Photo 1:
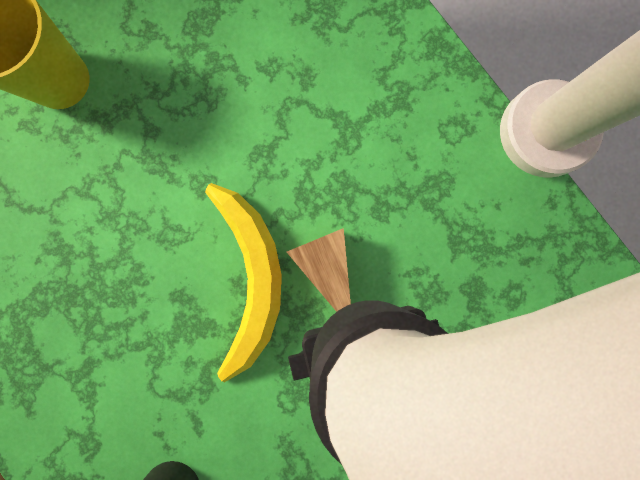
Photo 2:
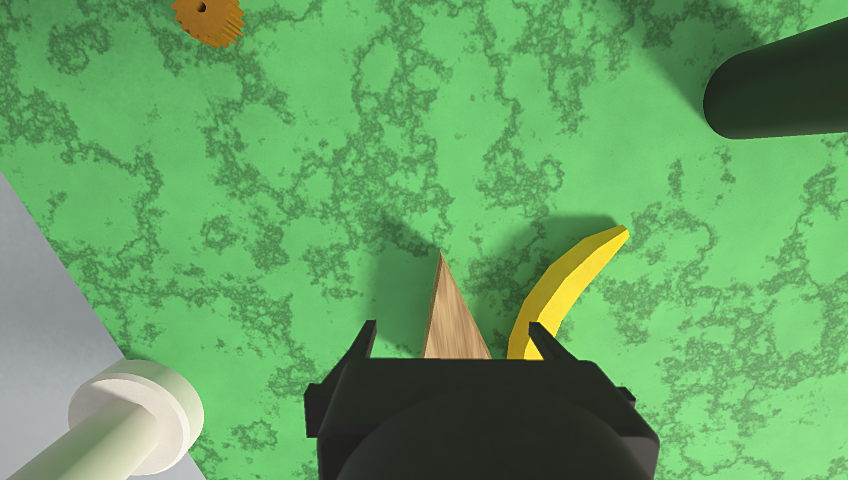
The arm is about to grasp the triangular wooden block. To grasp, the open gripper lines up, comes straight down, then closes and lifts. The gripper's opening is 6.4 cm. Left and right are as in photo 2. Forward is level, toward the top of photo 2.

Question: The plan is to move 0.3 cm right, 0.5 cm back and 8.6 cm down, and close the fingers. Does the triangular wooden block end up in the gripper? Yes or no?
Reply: Yes
